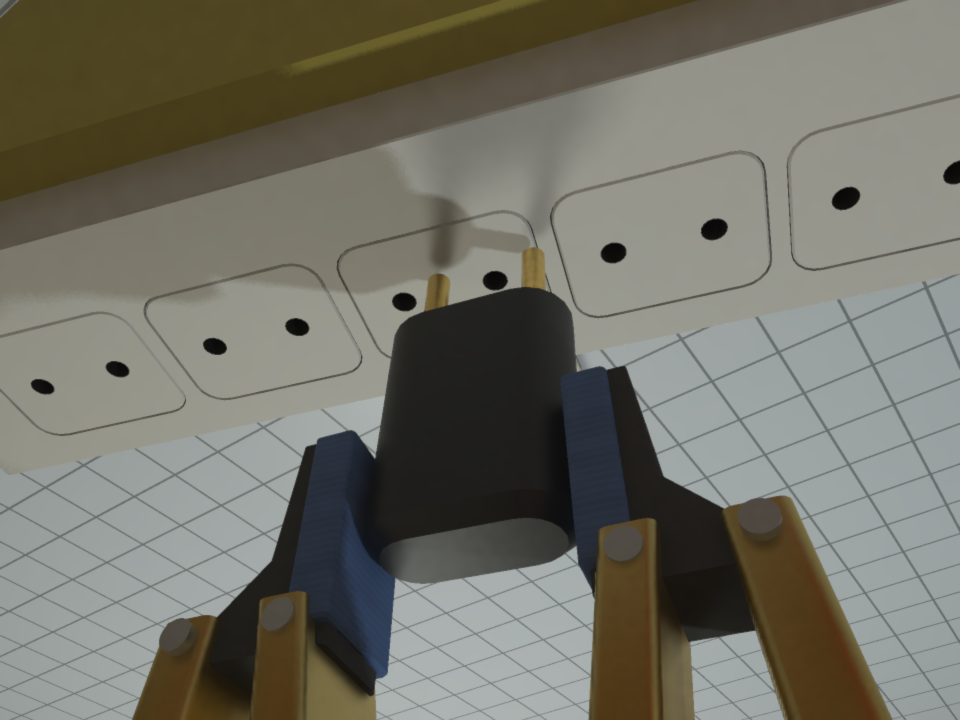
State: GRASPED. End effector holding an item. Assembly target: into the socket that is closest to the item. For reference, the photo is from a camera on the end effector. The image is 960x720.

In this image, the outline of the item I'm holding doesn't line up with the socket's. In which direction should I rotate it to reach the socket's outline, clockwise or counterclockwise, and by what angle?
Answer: Clockwise, 3.7°.

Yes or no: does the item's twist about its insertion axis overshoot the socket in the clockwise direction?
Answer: No

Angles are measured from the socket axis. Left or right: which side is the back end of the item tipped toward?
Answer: Left

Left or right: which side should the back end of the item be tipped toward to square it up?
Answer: Right

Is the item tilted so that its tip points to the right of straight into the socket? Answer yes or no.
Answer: yes

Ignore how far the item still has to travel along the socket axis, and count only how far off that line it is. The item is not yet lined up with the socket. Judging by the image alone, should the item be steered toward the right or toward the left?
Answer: Toward the left

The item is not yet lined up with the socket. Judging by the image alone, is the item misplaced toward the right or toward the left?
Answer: Toward the right

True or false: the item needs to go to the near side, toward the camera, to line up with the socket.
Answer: False

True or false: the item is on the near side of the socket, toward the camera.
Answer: True
